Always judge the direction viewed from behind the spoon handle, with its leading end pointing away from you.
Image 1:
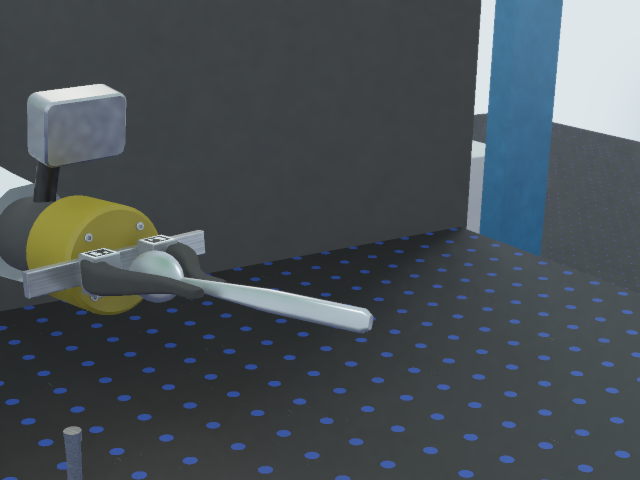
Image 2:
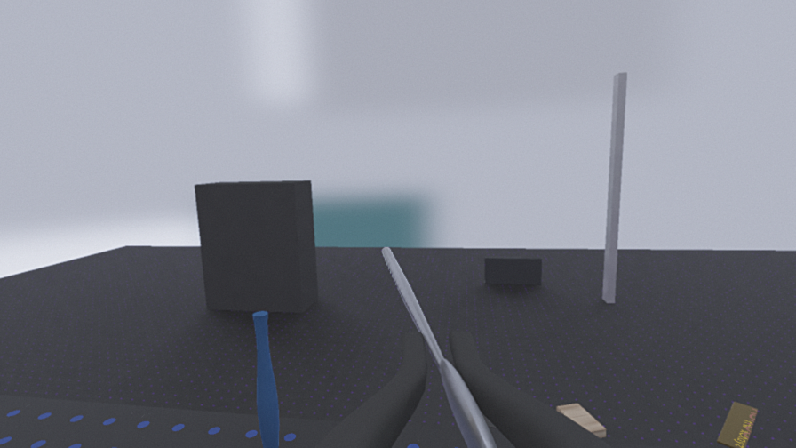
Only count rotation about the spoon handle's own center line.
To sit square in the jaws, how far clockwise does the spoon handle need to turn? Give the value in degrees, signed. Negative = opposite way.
19
